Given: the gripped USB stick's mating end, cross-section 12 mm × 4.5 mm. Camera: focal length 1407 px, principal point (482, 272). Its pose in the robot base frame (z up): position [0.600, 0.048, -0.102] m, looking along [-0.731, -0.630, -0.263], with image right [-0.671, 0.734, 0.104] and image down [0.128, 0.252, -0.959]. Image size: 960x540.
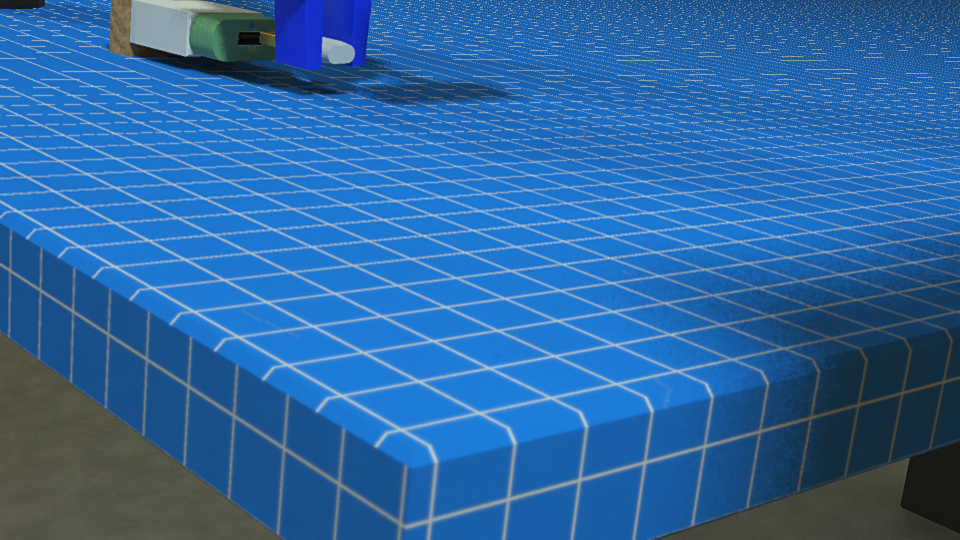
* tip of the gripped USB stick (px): (271, 37)
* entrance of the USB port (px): (250, 38)
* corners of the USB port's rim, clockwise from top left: (238, 32), (263, 32), (262, 44), (237, 45)
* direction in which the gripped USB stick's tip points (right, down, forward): [-0.71, -0.26, 0.65]
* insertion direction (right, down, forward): [-0.73, -0.25, 0.63]
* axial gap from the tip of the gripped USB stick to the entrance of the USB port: 9.5 mm
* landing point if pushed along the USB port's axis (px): (256, 33)

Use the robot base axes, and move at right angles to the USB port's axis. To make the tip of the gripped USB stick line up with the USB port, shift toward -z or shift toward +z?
-z

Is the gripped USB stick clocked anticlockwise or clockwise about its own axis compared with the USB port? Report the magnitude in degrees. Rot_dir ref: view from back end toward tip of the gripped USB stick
2 degrees anticlockwise

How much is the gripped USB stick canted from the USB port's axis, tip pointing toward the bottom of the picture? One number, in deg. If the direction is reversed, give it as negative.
-1

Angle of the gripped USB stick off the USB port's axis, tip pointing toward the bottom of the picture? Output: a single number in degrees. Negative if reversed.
-1

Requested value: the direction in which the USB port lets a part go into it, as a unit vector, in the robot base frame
[0.00, -1.00, 0.00]

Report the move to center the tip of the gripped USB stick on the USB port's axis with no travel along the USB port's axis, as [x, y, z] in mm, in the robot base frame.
[2.7, 0.0, -2.0]

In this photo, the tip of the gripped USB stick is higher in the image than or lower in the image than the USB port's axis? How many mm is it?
2.4 mm higher

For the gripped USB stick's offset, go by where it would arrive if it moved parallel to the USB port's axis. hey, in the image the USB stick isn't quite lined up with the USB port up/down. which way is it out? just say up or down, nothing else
up

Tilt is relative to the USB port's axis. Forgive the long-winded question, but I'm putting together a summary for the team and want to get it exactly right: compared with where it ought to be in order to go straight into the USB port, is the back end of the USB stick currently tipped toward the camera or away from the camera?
Toward

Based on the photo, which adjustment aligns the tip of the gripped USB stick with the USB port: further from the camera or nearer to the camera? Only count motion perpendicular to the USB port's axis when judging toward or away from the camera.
nearer

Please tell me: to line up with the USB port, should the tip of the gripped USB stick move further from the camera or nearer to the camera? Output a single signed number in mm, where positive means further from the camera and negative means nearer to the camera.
-2.3
